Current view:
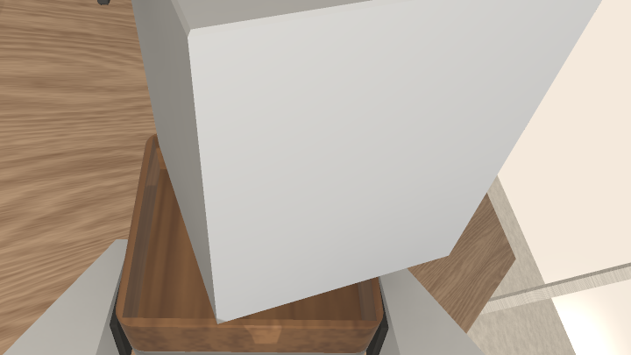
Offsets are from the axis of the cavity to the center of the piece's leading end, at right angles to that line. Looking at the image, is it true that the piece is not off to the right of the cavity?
No

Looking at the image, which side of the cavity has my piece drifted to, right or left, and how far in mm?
Right, 9.3 mm

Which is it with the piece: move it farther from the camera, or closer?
Move it closer to the camera, 0.9 mm.

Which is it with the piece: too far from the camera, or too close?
Too far from the camera, 0.9 mm.

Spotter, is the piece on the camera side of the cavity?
No

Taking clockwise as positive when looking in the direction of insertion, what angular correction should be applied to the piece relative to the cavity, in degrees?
19.1°
